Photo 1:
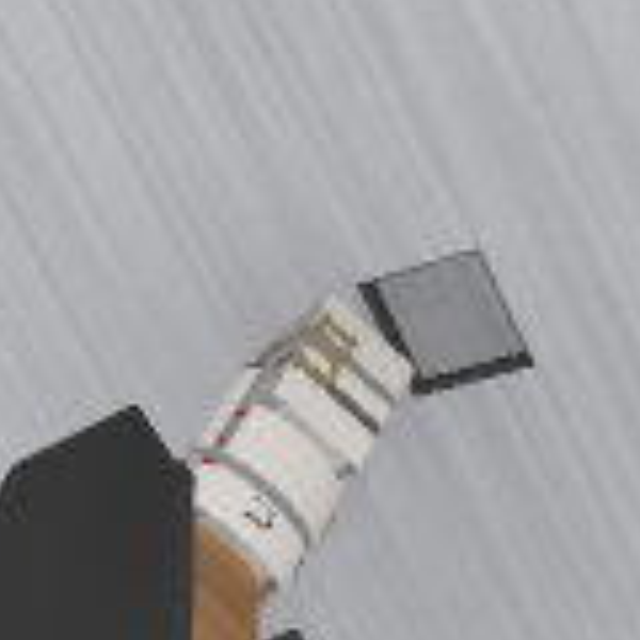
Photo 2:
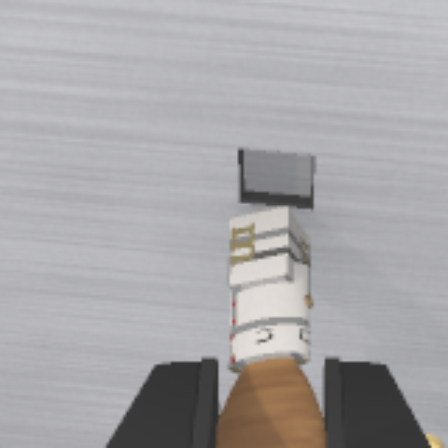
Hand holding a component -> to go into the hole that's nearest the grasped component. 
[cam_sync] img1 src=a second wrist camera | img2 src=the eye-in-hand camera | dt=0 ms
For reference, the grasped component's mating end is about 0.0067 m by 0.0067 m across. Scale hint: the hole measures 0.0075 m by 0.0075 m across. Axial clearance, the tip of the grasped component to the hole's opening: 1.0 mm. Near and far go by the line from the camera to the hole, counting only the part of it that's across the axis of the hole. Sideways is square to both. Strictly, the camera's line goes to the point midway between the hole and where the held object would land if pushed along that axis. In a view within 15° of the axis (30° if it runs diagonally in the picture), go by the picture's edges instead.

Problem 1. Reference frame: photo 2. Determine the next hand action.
Tilt the component's tail end 8° left and 10° towards the camera, pivoting on its tip. Roll it 21° clockwise, as seen from its tail end. Move the component 6.4 mm towards the camera. Then guide it straight in.
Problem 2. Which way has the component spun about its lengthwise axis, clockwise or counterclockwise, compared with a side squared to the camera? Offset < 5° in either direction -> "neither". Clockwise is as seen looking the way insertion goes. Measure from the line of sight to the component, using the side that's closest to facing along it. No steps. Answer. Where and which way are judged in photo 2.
Counterclockwise
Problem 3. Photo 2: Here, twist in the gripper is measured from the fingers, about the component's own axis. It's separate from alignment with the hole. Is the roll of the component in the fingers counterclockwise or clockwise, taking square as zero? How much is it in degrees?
21° counterclockwise
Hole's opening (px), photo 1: (445, 324)
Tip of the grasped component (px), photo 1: (342, 352)
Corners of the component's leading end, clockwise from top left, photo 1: (269, 338), (332, 290), (417, 367), (351, 412)
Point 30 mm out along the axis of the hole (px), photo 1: (281, 638)
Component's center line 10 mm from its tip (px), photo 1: (271, 466)
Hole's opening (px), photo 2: (276, 179)
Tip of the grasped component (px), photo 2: (270, 227)
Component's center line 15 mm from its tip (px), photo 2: (269, 347)
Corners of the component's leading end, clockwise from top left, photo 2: (230, 217), (287, 204), (310, 236), (254, 248)
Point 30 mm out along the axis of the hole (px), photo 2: (234, 407)
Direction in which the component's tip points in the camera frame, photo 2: [0.00, -0.84, 0.54]
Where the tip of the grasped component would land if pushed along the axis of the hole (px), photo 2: (271, 220)
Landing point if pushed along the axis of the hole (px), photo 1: (346, 344)
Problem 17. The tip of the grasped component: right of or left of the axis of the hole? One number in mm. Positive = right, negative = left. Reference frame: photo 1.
-4.5
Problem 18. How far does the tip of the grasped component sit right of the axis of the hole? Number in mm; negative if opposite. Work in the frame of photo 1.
-4.5
